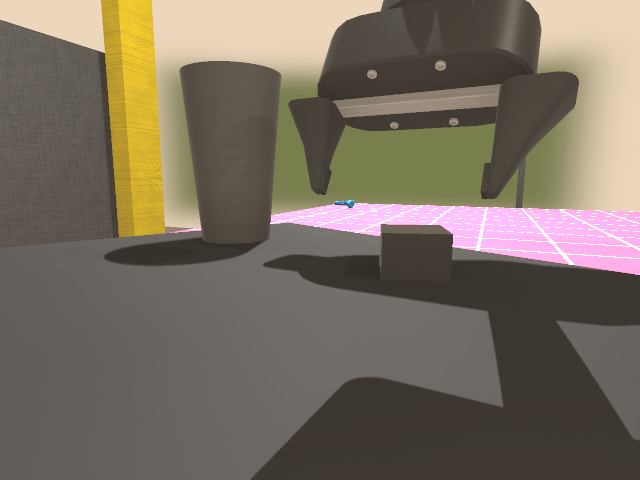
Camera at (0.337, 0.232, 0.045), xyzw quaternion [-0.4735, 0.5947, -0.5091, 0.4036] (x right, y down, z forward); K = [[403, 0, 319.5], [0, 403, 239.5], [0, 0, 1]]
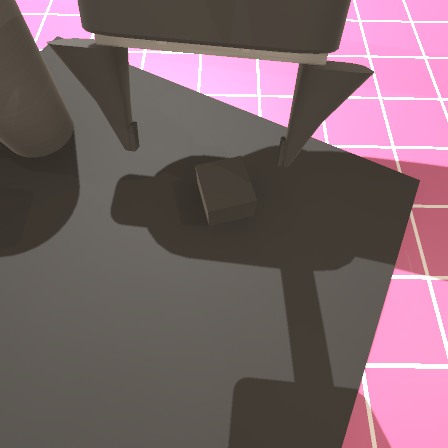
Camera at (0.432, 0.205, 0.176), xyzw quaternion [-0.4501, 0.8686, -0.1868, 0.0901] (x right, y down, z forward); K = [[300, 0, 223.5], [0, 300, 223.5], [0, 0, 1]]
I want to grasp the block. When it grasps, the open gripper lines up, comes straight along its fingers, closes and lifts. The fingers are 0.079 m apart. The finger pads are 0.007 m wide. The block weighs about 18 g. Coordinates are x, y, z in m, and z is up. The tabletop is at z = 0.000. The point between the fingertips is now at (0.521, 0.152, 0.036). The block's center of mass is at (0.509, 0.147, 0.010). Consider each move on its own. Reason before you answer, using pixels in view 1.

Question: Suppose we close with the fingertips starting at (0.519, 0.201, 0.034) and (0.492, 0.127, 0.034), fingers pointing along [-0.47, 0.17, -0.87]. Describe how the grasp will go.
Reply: Open fingertips: (295, 199) and (476, 201)
Their height above the table: 0.034 m
Way in: clear.
Between the pads: nothing. They close 0.014 m short of it.
Answer: The fingers miss it, and close on air.

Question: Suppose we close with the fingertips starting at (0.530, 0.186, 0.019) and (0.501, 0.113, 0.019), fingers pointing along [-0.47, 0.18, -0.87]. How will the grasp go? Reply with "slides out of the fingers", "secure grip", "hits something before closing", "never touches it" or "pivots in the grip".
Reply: Open fingertips: (322, 228) and (490, 232)
Their height above the table: 0.019 m
Way in: clear.
The fingers overlap it by 0.004 m from their tips.
Width at the pads: 0.029 m
Once gripped, the pads press on it head-on.
Weight: about 18 g
Center of mass: (412, 250)
The pads can hold that.
Answer: secure grip

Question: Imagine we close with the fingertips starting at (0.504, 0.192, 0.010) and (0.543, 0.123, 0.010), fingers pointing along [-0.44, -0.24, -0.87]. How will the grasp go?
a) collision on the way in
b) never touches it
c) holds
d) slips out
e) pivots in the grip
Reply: Open fingertips: (324, 256) and (426, 237)
Their height above the table: 0.010 m
Way in: clear.
The fingers overlap it by 0.011 m from their tips.
They meet a corner or a slope.
That's too steep for friction to hold.
Answer: d

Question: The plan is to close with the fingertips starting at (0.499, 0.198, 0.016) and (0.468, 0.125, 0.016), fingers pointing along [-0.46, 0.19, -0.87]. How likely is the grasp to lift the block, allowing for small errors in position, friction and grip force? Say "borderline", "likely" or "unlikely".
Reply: Open fingertips: (311, 246) and (514, 253)
Their height above the table: 0.016 m
Way in: clear.
Between the pads: nothing. They close 0.005 m to the side of it.
Answer: unlikely

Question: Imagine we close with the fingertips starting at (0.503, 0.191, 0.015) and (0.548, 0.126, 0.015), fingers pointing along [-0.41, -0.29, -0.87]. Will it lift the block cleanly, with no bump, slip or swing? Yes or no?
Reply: Open fingertips: (326, 246) and (416, 229)
Their height above the table: 0.015 m
Way in: clear.
The fingers overlap it by 0.006 m from their tips.
They meet a corner or a slope.
That's too steep for friction to hold.
Answer: No

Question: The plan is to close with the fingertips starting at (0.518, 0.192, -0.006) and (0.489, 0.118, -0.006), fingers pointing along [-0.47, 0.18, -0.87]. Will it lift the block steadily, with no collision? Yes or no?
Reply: Open fingertips: (316, 283) and (492, 291)
Their height above the table: -0.006 m
Way in: a finger hits the table at (317, 269).
Answer: No
